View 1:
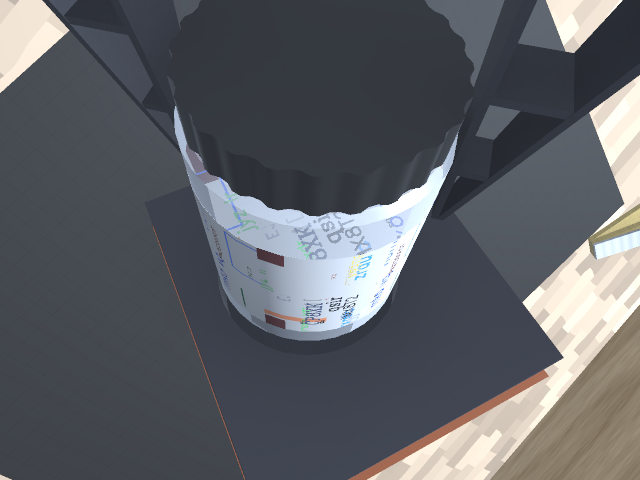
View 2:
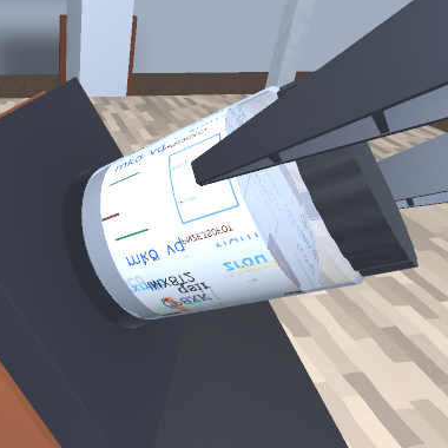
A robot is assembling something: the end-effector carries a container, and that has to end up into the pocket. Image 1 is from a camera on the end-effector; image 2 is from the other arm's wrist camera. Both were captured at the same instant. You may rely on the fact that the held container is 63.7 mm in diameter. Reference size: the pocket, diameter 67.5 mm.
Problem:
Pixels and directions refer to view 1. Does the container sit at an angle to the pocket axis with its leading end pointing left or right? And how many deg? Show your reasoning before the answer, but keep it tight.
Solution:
Leading end at (308, 256)
50 mm back along its center line: (314, 168)
If it were straight, that would be at (303, 169)
The difference has a component of 11.6 px right
At about 3.78 px/mm, that's 11.6 / 3.78 = 3.1 mm
Its rear end leans asin(3.1 / 50) = 4° that way, so its leading end points left
Answer: left, 4 deg
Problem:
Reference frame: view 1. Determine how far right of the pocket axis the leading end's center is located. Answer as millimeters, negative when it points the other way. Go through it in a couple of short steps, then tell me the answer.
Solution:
Leading end at (308, 256), pocket at (308, 265)
Gap along the axis ≈ 7.3 mm
Pushed straight in, it lands at (308, 265)
Its miss has a component of 0.1 px right
Scale that way ≈ 2.68 px/mm
Offset = 0.1 / 2.68 = 0.0 mm
Answer: 0.0
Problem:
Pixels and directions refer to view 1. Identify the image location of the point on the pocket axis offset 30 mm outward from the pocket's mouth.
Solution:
(306, 223)
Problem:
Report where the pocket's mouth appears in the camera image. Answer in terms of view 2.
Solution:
(117, 243)
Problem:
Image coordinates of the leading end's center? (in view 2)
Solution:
(131, 239)
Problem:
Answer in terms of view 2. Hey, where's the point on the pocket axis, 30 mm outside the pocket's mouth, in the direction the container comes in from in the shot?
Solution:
(180, 222)
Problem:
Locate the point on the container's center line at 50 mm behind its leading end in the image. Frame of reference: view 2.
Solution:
(249, 200)
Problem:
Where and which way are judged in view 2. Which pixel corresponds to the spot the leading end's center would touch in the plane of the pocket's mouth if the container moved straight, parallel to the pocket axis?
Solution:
(117, 243)
